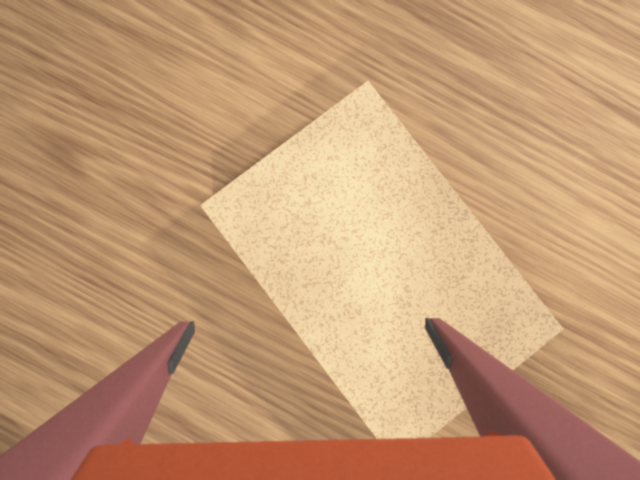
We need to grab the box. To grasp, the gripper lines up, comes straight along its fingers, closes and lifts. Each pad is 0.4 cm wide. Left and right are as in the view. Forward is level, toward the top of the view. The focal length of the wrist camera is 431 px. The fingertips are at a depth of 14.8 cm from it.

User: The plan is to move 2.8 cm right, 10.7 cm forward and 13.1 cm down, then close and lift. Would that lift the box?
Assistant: No

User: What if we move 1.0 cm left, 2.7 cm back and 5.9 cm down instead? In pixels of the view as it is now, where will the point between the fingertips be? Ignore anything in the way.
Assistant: (290, 365)

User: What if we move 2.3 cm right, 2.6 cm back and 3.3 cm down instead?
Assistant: (365, 377)
